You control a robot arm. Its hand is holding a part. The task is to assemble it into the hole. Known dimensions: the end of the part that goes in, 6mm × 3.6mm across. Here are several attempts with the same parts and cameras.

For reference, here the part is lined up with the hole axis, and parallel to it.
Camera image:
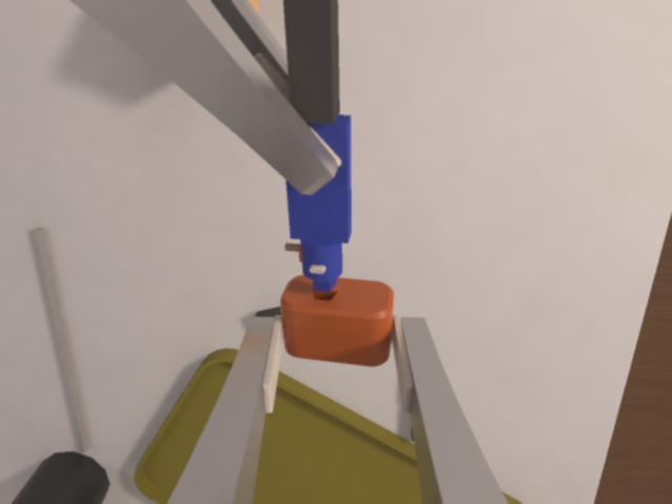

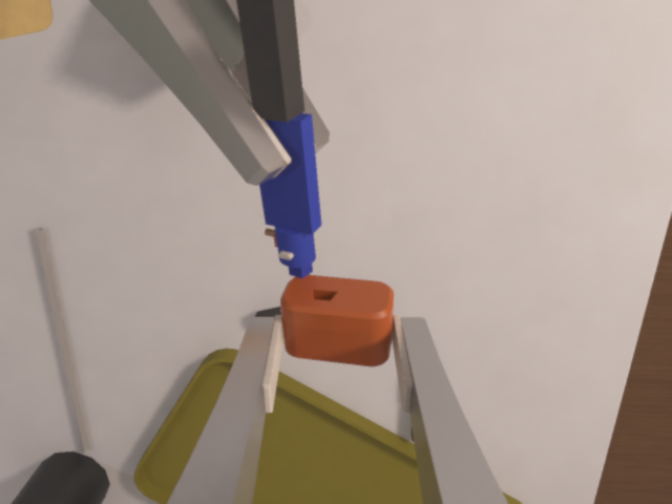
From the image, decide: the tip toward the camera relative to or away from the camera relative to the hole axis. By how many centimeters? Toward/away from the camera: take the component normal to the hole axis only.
0.92 cm away
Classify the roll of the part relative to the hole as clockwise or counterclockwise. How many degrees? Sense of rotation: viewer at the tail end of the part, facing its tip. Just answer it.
17 deg clockwise
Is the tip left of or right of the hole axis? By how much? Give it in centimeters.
0.56 cm left
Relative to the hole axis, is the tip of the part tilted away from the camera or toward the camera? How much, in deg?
0 deg
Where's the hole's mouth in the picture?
[323, 294]
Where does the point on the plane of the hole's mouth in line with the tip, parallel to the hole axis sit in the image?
[299, 274]

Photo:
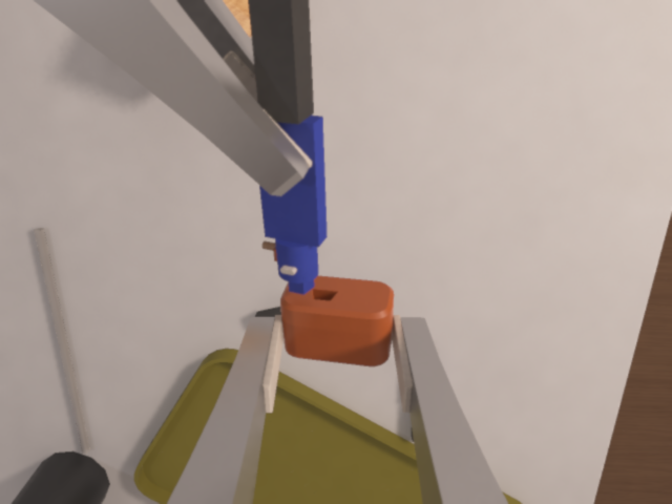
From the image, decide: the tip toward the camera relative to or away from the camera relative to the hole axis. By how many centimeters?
0.10 cm toward
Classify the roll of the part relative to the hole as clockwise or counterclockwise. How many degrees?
11 deg clockwise
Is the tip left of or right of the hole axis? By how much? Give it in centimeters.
0.56 cm left
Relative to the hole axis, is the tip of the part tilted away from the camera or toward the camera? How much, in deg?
1 deg toward
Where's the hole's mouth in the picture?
[323, 294]
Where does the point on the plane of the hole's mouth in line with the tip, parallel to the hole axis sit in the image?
[300, 298]

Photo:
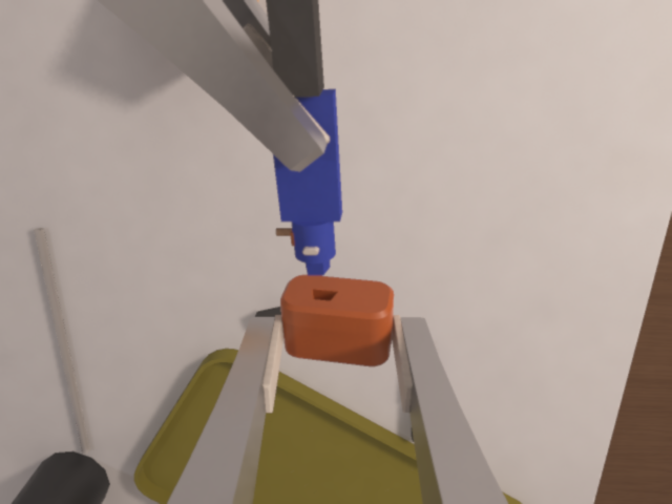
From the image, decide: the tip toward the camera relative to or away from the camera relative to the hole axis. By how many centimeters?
0.02 cm away
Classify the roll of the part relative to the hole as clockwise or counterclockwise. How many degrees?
4 deg counterclockwise
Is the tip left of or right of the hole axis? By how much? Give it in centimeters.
0.13 cm left
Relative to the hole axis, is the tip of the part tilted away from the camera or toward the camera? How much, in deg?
3 deg toward
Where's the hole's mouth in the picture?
[323, 294]
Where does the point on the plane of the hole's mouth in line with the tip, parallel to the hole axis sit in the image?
[318, 294]
